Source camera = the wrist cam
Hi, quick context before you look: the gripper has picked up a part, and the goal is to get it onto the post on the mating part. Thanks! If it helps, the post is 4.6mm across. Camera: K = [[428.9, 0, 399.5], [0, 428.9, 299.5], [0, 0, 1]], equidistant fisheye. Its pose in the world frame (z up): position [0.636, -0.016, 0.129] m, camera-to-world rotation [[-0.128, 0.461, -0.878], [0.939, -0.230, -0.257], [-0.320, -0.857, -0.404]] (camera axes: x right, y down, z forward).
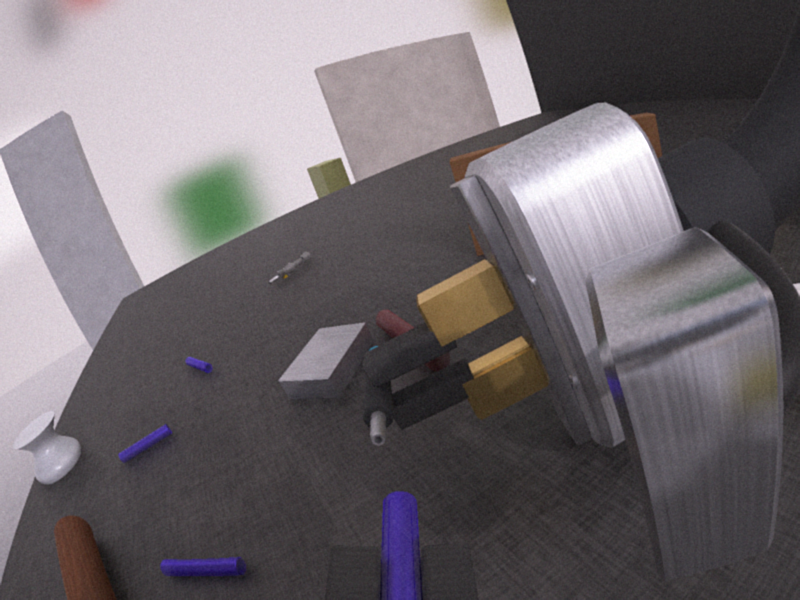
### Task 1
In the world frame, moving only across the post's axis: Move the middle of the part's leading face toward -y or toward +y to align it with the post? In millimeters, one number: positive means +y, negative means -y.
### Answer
-3.7

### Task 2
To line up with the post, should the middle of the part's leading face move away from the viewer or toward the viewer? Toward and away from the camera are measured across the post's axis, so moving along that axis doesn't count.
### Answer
Toward

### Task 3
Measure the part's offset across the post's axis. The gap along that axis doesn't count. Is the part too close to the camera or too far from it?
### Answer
Too far

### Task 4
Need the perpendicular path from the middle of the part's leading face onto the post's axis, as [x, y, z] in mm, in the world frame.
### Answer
[0.3, -3.7, 3.5]

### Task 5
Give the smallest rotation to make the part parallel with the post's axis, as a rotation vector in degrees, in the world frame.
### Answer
[0, -2, 3]

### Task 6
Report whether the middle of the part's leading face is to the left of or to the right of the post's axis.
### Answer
Right

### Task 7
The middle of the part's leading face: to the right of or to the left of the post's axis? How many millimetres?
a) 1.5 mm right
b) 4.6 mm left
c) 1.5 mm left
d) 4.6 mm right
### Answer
d

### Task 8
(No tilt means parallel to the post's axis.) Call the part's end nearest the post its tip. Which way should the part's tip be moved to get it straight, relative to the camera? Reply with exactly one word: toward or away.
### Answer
away

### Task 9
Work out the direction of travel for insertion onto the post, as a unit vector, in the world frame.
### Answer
[-0.95, -0.24, -0.19]

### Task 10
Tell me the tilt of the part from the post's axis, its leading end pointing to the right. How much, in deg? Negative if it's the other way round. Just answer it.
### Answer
2
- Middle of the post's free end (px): (378, 439)
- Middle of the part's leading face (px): (399, 502)
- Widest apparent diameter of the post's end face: 13 px
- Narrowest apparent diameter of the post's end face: 11 px
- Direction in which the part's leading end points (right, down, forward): [-0.01, -0.26, 0.96]
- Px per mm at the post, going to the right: 3.7
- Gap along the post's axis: 24.5 mm
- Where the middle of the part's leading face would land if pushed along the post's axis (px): (395, 446)
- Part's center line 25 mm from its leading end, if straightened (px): (406, 586)
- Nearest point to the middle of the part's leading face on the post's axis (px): (378, 495)
